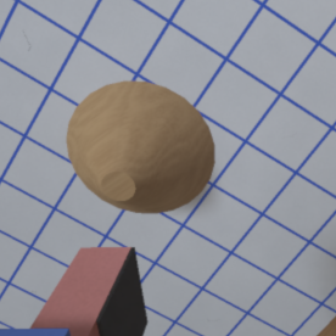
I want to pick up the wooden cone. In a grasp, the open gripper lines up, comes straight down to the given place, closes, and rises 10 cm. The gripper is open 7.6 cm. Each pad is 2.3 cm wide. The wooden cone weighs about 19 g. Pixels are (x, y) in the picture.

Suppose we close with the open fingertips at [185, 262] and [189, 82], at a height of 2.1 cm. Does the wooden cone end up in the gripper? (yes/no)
no
